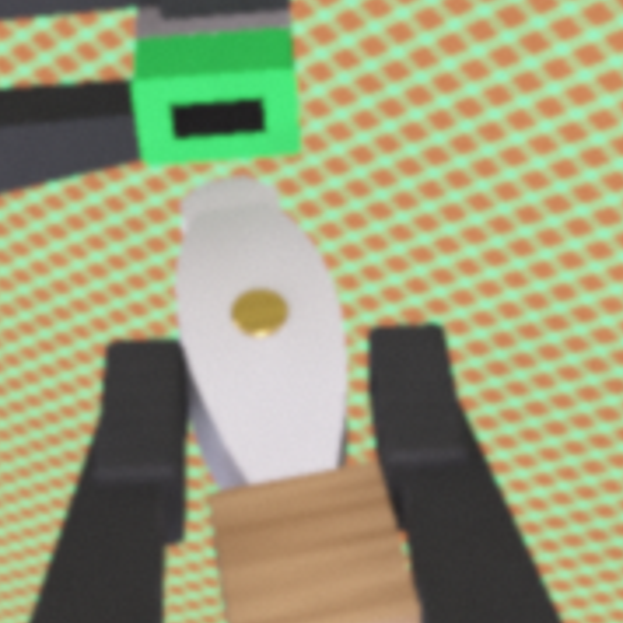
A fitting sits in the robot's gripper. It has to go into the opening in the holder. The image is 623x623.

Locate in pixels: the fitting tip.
[223, 186]
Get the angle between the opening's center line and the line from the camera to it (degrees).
43.2 degrees
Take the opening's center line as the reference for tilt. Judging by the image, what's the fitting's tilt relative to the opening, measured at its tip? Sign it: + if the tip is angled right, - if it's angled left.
-8.0°
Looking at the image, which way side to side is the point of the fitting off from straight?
Left
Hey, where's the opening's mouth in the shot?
[218, 118]
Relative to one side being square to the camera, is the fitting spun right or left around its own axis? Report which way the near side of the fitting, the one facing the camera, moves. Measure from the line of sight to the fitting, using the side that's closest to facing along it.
right
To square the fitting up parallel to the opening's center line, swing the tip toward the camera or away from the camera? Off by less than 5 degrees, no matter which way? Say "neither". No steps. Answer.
neither
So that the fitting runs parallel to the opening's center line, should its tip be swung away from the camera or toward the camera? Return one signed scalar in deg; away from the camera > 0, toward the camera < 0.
-2.7
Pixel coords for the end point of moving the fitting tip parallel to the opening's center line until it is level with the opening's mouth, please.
[221, 108]
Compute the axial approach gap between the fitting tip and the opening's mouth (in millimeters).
11 mm
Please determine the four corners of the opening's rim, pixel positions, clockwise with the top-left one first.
[168, 104], [264, 96], [267, 133], [173, 140]
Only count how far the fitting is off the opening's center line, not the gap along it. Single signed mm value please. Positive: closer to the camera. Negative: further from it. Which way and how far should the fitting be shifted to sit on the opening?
-1
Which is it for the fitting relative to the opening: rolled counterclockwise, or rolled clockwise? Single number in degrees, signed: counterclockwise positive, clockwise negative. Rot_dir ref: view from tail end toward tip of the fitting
-1.7
